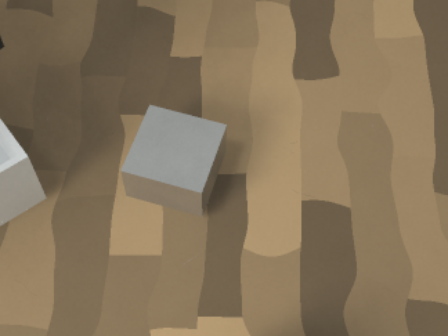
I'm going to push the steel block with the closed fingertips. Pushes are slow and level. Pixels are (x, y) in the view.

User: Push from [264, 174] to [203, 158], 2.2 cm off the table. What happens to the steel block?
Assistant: It slides along with almost no turn.
